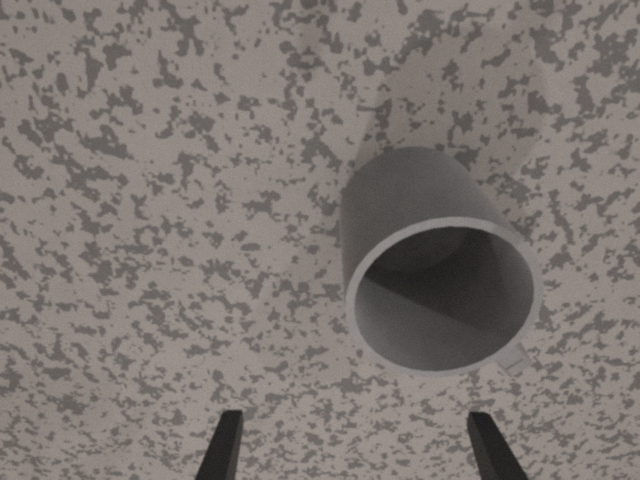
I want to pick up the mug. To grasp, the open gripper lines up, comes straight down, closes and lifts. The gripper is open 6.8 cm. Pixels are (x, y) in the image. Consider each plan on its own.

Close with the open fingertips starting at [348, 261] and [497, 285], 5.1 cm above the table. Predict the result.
A finger hits the mug on the way in.

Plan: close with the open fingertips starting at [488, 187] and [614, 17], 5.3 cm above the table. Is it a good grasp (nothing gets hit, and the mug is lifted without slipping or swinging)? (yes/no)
no

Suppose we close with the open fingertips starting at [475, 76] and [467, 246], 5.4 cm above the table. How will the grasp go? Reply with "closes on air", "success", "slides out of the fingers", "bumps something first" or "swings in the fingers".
success

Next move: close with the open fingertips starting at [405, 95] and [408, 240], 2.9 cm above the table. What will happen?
It's held firmly, and lifts cleanly.

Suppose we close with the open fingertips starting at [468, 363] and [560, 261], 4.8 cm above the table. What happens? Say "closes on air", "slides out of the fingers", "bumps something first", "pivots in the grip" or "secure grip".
secure grip

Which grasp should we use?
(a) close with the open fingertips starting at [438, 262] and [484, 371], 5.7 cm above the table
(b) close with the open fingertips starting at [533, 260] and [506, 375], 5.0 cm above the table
(a)

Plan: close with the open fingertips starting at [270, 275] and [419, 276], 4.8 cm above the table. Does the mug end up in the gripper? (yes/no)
yes

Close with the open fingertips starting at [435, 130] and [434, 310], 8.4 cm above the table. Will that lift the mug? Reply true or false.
false
